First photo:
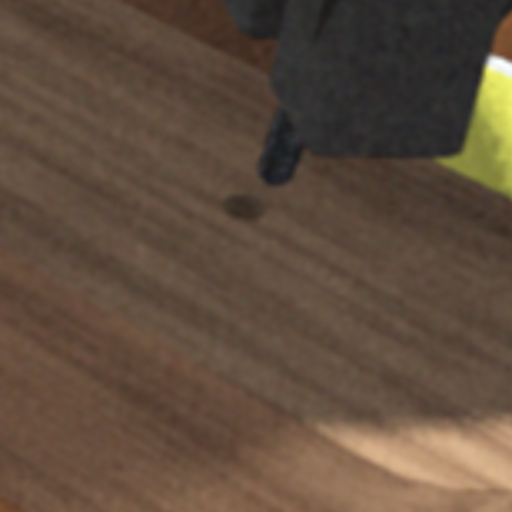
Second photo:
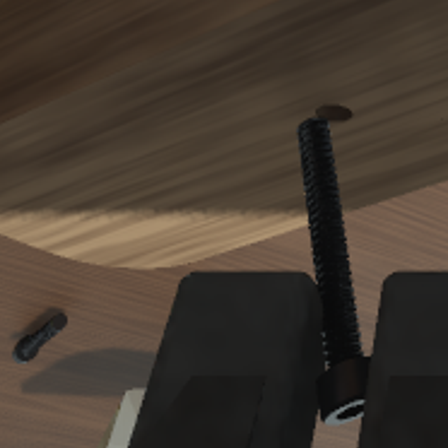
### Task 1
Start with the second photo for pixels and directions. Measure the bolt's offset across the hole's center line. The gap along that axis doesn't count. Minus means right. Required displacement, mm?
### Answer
-2 mm
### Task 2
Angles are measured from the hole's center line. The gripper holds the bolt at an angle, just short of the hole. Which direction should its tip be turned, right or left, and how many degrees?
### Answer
Right, 19 degrees
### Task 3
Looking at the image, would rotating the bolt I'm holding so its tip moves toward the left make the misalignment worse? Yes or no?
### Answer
Yes
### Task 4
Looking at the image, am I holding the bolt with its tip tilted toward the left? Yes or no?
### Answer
Yes
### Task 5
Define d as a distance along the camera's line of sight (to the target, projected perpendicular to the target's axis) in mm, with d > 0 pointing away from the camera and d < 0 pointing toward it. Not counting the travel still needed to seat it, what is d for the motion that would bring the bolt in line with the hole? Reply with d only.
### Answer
2
